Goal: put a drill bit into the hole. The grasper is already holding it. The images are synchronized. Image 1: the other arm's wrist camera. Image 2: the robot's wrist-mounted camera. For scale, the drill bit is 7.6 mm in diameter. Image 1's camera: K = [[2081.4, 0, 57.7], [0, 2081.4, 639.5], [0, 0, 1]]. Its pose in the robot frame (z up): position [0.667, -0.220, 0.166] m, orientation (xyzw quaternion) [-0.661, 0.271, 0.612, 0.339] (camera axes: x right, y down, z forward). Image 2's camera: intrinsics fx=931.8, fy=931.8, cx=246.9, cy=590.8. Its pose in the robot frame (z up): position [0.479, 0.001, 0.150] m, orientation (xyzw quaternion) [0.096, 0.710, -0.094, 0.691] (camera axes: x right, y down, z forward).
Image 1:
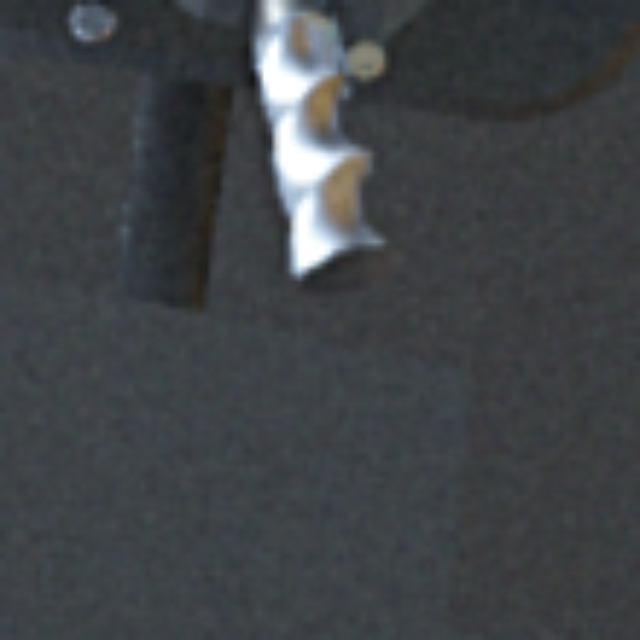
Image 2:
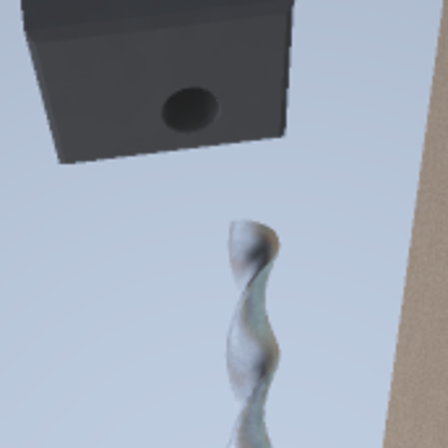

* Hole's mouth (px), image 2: (191, 111)
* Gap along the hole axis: 0.0195 m
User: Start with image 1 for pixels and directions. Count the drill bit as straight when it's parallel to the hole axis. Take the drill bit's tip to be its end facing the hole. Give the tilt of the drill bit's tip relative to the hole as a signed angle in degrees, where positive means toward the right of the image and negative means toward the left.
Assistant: +9°
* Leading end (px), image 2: (254, 230)
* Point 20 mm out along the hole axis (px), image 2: (210, 225)
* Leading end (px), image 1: (349, 269)
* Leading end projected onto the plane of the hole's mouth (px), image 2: (234, 121)
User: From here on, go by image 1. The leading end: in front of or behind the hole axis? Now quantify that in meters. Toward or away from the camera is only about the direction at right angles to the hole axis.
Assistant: 0.0033 m in front
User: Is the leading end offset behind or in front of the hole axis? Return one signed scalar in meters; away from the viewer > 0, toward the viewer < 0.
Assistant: -0.0033
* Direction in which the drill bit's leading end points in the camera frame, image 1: [-0.03, 0.55, -0.84]
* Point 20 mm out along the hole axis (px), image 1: (252, 286)
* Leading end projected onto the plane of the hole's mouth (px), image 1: (319, 410)
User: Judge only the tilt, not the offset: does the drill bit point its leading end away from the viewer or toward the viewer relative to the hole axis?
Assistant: Toward
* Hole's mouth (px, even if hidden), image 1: (211, 430)
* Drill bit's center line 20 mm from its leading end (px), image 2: (253, 343)
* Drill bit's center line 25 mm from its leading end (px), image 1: (321, 147)
